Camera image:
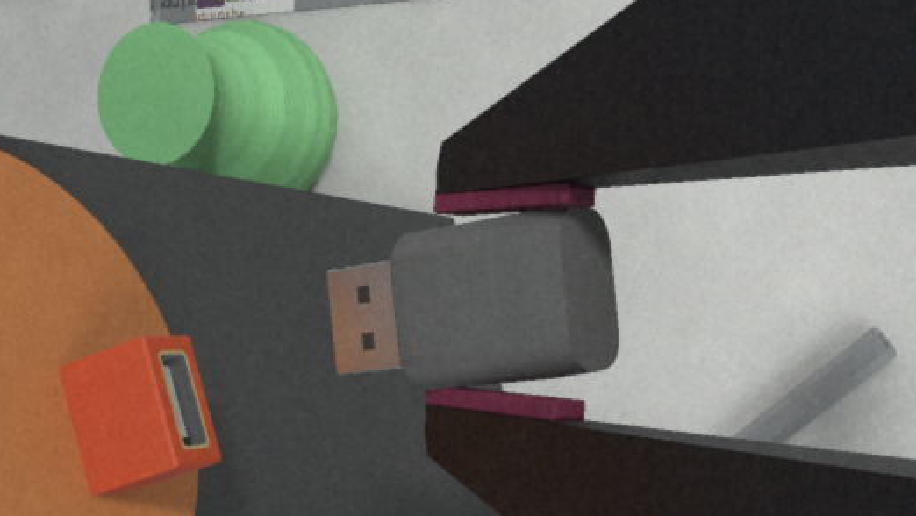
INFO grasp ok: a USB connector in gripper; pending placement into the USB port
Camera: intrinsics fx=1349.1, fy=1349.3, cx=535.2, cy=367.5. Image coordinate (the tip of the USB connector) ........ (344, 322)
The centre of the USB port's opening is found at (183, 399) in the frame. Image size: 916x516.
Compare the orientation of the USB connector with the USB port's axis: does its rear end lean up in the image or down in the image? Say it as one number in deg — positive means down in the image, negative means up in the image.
8.8

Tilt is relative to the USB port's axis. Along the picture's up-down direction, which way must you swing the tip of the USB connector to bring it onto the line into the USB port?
Downward

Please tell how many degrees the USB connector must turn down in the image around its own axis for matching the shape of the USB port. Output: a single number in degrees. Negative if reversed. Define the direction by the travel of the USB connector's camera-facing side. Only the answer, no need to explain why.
0.3

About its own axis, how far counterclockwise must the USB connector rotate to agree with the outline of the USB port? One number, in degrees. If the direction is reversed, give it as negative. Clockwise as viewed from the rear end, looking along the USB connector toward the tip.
0.3

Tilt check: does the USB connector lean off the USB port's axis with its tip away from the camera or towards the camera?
away

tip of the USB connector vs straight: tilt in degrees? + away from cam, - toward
+16.8°

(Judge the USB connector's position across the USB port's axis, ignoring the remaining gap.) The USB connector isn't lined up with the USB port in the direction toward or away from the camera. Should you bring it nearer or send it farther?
Farther

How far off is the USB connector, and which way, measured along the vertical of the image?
2.2 mm toward the top

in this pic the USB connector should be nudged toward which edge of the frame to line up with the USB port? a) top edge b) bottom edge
b

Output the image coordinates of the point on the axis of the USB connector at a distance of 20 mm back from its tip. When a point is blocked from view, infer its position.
(476, 304)

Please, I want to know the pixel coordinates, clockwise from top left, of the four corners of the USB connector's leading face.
(325, 270), (352, 270), (363, 372), (335, 374)

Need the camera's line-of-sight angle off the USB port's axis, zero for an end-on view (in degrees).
54.0

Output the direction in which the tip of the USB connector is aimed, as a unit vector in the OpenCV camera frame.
[-0.79, 0.08, 0.60]

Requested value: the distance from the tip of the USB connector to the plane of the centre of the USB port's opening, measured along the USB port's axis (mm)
31.0

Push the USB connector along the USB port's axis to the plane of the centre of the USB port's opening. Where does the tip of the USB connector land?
(137, 397)

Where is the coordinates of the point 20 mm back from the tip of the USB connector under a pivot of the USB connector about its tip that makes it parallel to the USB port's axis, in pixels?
(494, 267)
